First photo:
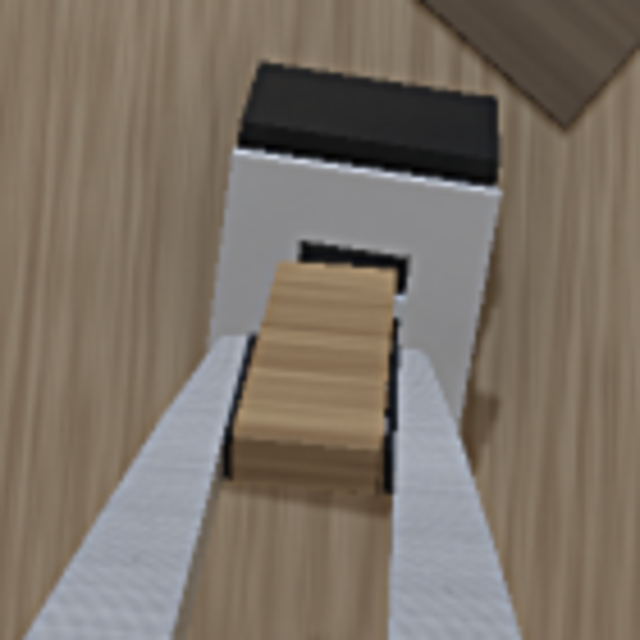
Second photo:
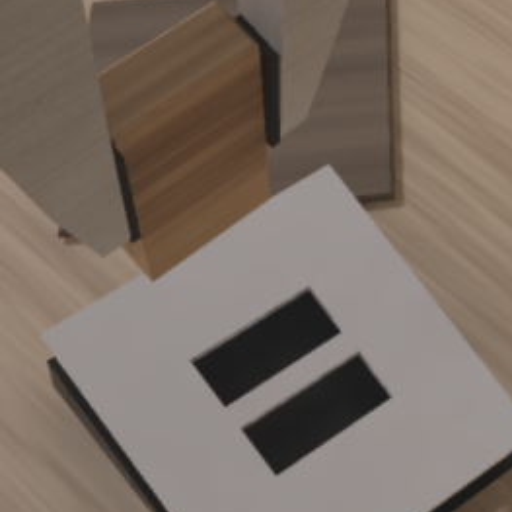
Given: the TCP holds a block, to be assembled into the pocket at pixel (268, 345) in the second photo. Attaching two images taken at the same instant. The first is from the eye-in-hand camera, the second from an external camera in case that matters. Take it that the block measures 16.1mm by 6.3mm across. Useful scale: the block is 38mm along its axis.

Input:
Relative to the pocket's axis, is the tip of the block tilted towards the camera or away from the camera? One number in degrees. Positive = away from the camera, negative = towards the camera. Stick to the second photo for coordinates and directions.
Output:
0
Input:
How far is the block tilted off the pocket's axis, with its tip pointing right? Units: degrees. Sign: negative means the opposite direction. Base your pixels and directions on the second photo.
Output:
1
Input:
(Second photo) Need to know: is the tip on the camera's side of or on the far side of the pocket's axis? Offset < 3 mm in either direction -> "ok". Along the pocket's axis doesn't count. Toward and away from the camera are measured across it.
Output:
Far side
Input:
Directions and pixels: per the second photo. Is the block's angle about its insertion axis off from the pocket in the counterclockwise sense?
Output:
Yes.
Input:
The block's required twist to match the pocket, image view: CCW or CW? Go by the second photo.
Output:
CW
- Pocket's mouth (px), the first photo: (352, 270)
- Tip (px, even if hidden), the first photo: (336, 284)
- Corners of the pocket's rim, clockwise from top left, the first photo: (300, 240), (410, 257), (403, 301), (293, 283)
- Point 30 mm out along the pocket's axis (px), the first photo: (338, 384)
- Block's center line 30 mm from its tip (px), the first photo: (313, 419)
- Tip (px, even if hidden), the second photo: (195, 221)
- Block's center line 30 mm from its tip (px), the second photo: (173, 105)
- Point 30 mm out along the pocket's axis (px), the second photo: (264, 260)
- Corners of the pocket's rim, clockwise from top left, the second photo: (189, 360), (309, 285), (343, 330), (225, 407)
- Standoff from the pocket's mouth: 23 mm
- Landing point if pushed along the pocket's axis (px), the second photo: (204, 290)
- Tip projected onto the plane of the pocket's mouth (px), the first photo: (347, 207)
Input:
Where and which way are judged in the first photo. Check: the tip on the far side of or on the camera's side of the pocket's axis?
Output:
Camera's side
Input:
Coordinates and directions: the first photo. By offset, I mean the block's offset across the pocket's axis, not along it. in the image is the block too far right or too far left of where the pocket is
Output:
too far left
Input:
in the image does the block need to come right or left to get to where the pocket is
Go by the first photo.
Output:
right
